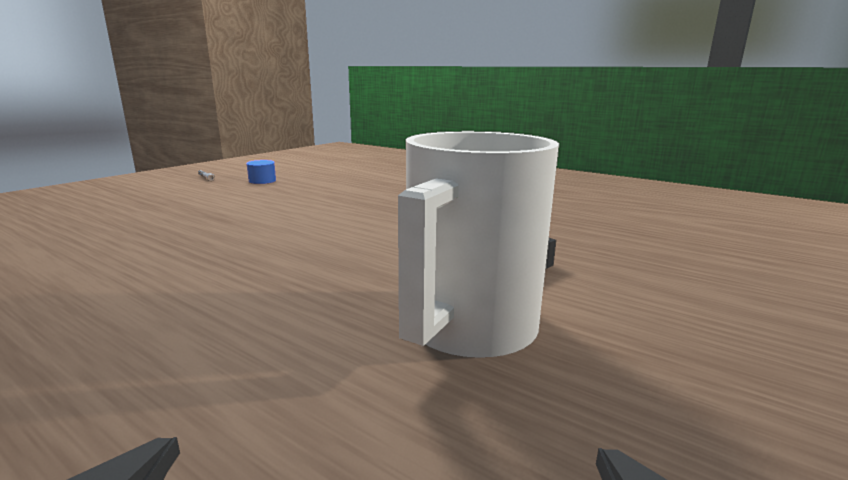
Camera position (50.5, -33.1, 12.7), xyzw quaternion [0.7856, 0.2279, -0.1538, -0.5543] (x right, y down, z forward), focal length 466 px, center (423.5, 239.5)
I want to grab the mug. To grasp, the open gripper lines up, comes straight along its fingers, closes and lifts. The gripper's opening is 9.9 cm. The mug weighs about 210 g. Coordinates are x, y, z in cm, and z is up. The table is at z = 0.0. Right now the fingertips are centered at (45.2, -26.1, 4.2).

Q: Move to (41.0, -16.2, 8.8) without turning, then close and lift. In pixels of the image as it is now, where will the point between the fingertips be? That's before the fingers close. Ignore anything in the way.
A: (445, 171)

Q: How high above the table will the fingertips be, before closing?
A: 8.8 cm

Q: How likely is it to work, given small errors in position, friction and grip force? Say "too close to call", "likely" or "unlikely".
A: too close to call

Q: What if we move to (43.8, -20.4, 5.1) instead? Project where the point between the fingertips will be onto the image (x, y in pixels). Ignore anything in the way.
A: (450, 306)

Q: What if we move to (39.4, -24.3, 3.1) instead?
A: (281, 371)

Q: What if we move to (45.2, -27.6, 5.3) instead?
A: (342, 454)

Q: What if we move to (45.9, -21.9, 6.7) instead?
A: (493, 296)

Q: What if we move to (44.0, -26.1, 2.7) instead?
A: (349, 476)

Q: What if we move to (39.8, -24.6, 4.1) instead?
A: (278, 352)
